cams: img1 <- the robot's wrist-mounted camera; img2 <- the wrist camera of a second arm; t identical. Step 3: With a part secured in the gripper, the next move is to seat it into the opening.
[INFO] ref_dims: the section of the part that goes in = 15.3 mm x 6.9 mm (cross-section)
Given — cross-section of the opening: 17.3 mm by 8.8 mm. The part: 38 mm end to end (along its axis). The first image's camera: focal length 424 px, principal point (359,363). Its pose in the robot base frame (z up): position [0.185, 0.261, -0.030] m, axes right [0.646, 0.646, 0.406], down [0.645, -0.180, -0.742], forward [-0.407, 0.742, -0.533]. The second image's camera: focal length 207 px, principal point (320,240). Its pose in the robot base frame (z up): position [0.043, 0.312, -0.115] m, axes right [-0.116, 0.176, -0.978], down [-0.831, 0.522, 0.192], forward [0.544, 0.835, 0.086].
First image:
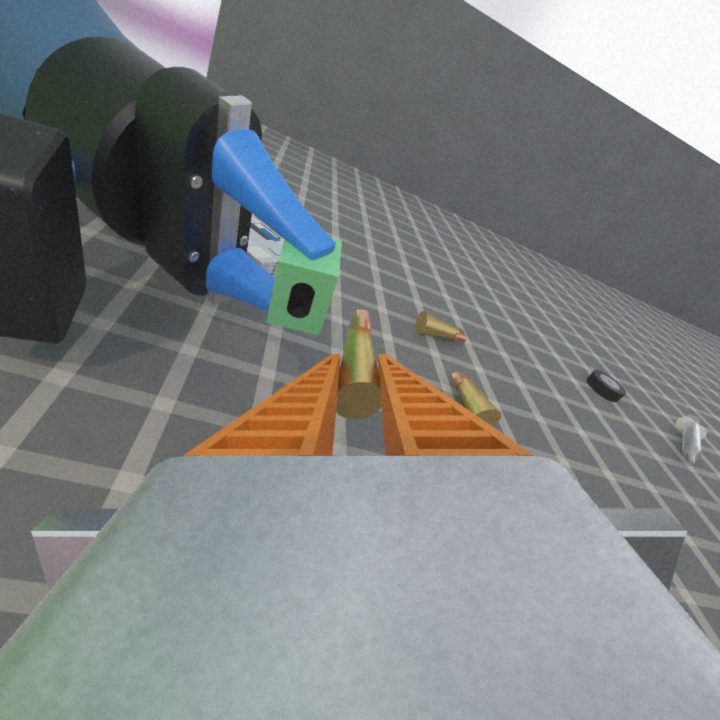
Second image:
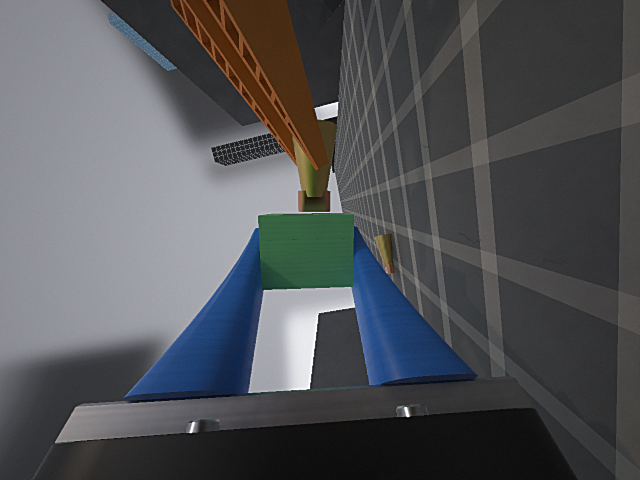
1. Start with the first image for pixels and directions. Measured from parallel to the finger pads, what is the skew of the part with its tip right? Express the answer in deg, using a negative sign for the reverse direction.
0

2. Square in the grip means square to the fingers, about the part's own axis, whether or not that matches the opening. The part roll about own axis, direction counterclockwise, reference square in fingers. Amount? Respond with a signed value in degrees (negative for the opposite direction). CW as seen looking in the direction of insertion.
-17

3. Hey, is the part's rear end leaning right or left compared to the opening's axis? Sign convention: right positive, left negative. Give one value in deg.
+1

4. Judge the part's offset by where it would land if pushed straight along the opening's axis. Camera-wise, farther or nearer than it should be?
Farther

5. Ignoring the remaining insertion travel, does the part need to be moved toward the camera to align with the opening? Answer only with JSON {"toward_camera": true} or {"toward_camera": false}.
{"toward_camera": true}

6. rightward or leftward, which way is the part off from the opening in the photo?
rightward

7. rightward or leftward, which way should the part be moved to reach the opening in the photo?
leftward
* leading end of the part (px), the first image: (358,323)
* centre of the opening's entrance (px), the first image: (300,301)
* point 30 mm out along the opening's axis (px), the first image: (290,360)
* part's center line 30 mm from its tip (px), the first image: (358,383)
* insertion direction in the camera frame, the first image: [0.02, -0.74, 0.68]
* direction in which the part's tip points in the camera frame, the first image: [0.00, -0.75, 0.67]
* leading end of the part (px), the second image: (314,212)
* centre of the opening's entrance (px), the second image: (306,213)
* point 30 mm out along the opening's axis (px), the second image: (304,124)
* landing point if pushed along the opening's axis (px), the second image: (314,212)
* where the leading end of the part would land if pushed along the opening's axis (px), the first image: (358,323)
